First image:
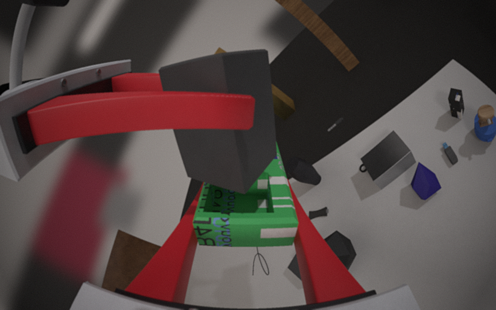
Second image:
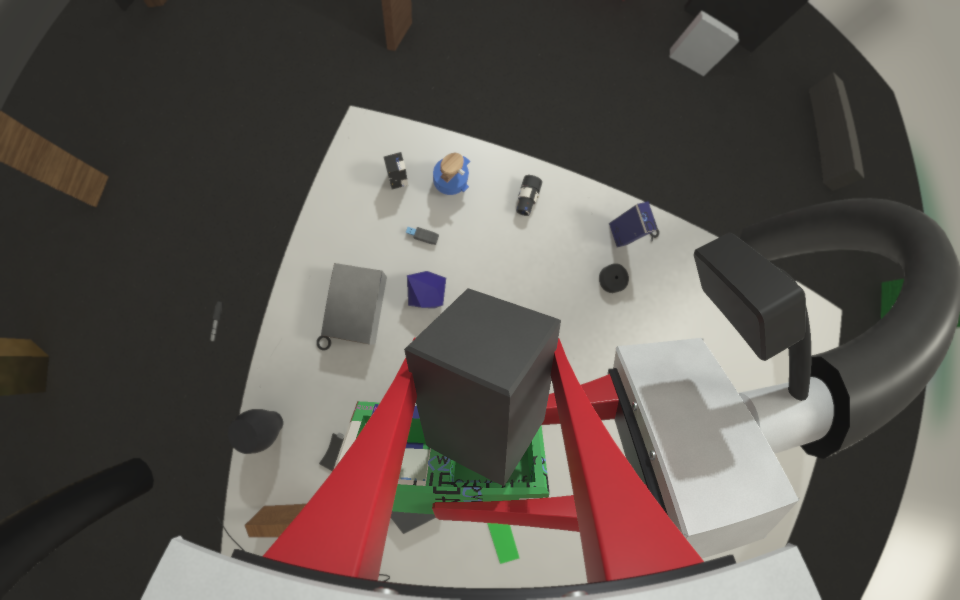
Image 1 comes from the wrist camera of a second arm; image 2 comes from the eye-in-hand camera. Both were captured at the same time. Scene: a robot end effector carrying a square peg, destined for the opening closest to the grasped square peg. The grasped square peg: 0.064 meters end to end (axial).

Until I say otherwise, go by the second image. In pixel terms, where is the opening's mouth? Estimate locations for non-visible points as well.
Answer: (492,449)

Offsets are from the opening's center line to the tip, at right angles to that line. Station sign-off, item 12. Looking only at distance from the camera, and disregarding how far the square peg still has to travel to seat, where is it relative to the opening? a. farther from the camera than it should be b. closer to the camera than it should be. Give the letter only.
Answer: b

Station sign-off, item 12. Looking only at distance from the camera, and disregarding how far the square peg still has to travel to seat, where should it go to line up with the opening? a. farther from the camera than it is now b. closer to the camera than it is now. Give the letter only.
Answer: a

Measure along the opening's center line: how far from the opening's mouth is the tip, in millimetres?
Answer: 15.2 mm

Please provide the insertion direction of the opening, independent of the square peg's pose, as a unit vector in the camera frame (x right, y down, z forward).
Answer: [0.01, 0.86, 0.51]

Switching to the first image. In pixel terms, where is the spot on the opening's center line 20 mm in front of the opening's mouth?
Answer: (238,163)

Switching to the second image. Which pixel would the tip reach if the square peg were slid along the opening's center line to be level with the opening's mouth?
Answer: (486,454)

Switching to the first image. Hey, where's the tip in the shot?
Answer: (233,167)

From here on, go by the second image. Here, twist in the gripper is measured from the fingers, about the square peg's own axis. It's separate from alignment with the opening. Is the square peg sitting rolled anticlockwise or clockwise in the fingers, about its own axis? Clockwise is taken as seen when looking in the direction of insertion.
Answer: clockwise

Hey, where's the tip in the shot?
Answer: (486,434)

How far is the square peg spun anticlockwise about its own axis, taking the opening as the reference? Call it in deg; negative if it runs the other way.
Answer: -30

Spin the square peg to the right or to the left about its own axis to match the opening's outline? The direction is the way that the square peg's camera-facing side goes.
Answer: right

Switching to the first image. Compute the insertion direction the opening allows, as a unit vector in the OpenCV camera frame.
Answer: [0.00, 0.87, 0.49]

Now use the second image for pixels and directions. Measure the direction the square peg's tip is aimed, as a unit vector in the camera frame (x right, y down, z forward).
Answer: [0.02, 0.79, 0.61]

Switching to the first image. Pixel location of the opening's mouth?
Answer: (239,190)

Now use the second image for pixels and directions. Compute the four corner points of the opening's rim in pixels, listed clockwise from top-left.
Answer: (454,419), (529,419), (535,482), (448,482)

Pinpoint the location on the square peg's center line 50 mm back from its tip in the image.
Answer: (485,360)

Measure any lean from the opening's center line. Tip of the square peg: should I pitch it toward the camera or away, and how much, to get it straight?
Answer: Toward, 7°

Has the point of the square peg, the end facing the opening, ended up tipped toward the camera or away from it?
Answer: Away from it

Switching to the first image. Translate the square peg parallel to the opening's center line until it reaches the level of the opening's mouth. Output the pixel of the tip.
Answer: (234,187)

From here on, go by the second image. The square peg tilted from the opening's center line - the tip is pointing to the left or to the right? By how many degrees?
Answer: 0°

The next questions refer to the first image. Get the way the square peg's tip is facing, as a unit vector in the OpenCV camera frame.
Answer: [0.12, 0.87, 0.48]

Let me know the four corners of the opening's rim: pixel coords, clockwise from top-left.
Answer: (212,172), (268,172), (274,212), (202,212)

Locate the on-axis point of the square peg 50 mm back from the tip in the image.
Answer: (218,82)

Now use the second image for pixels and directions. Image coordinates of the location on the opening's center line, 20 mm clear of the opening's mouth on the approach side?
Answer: (492,423)

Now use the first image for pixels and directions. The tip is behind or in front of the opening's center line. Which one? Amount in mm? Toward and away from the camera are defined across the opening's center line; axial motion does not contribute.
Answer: behind, 2.9 mm

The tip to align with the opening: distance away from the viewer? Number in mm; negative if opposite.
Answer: -2.9
